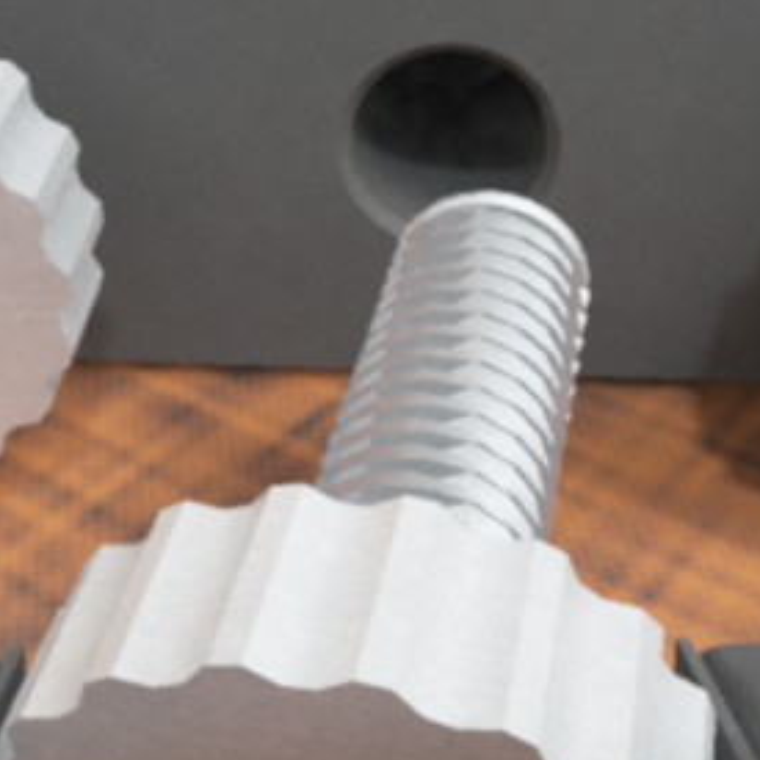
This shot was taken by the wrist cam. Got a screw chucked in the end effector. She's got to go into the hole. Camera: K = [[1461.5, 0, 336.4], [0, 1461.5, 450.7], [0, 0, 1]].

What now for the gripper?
Swing the screw's back end 8.4° right and 3.5° towards the camera, pivoting on its tip. Move the screw 3.8 mm left and 2.2 mm towards the camera. Then guide it straight in.
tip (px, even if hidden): (491, 272)
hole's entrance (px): (448, 149)
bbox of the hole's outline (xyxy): [350, 55, 548, 235]
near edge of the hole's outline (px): (448, 55)
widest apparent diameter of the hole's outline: 199 px
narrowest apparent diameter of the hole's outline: 180 px
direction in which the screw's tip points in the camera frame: [0.22, -0.66, 0.72]
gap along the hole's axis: 16.9 mm
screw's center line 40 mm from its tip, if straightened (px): (494, 631)
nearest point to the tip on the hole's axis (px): (444, 247)
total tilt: 9.1°
